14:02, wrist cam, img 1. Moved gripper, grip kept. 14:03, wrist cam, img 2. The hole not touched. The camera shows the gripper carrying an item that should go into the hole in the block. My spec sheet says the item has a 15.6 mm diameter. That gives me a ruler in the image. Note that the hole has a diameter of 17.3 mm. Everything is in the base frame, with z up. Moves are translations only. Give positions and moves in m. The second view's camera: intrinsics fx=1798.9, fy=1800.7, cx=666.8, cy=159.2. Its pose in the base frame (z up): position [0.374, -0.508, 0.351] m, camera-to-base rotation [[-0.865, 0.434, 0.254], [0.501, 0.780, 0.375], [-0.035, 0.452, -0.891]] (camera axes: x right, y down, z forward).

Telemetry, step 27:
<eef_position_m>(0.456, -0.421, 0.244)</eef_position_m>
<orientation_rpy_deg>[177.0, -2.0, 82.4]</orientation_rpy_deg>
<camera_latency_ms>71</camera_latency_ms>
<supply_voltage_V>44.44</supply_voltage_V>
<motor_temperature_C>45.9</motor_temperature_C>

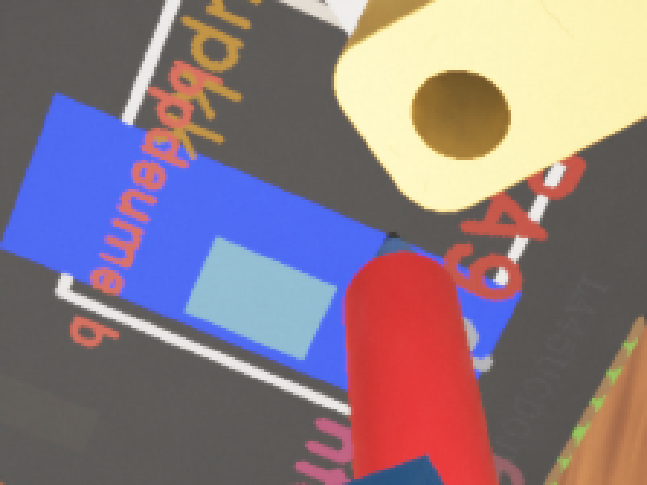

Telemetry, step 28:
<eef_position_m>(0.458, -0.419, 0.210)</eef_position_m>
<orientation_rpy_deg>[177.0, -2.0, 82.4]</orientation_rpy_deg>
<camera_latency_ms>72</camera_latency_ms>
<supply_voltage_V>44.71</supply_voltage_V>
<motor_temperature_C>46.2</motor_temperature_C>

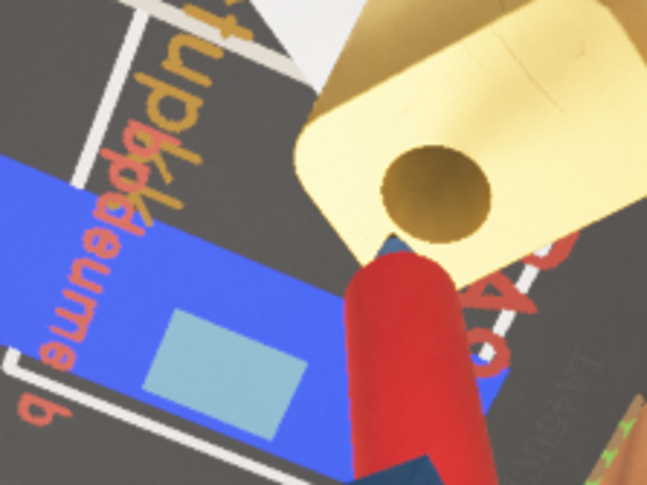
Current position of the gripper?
(0.458, -0.419, 0.210)

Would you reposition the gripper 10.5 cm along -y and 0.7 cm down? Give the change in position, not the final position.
(0.000, -0.105, -0.007)

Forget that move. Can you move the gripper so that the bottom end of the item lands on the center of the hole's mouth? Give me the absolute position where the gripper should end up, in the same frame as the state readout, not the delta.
(0.453, -0.418, 0.200)

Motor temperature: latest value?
46.2 C
